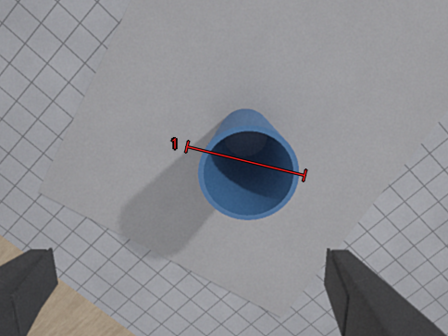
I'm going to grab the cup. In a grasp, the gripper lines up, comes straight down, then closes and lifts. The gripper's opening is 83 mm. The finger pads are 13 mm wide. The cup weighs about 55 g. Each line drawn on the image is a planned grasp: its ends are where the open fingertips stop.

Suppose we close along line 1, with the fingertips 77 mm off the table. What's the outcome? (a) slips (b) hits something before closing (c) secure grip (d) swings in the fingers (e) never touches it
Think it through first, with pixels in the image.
Open fingertips: (187, 146) and (304, 175)
Way in: clear.
The fingers overlap it by 22 mm from their tips.
Width at the pads: 63 mm
Once gripped, the pads press on it about 5° from head-on.
Weight: about 55 g
Center of mass: (246, 150), 2 mm horizontally from the middle of where it's gripped
The pads can hold that.
Answer: c
